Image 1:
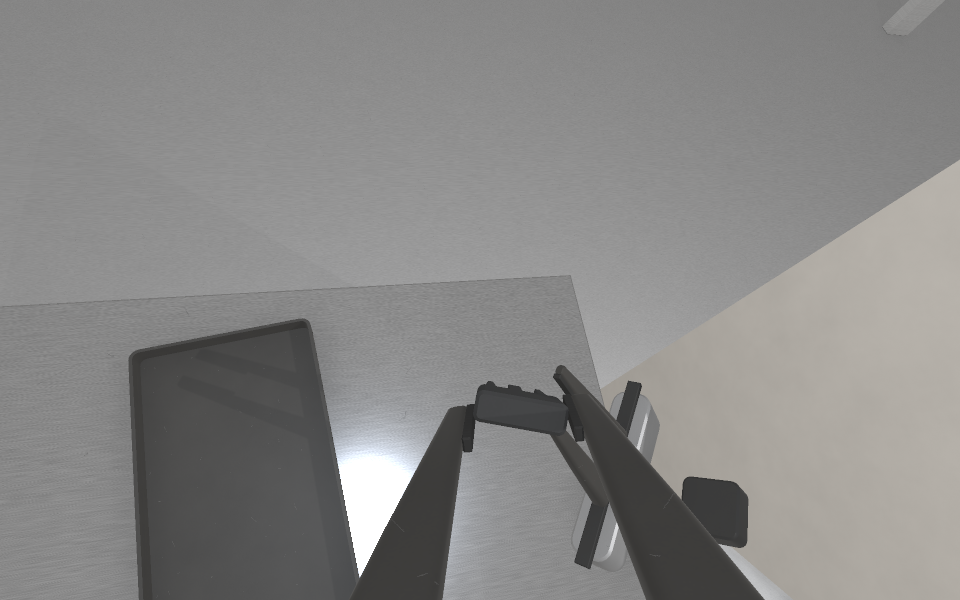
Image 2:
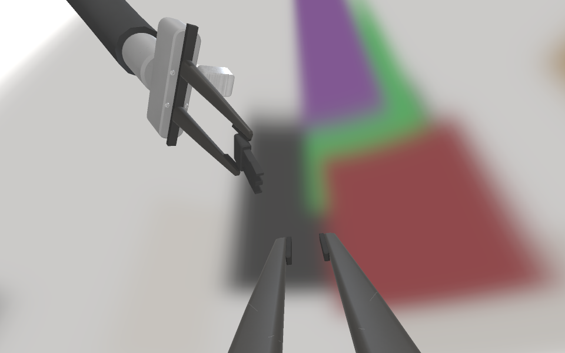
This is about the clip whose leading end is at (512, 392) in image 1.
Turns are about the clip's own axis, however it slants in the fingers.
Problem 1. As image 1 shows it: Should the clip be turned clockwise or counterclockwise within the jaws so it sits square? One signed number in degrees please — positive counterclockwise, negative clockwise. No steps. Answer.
16
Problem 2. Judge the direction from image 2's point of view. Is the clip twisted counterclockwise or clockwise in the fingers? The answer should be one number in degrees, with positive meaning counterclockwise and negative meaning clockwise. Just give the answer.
16
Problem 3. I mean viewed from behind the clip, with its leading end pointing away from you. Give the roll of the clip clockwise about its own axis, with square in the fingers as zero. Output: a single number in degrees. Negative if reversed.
16
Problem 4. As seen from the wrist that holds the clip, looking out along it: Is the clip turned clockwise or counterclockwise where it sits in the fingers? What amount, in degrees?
Clockwise, 16 deg
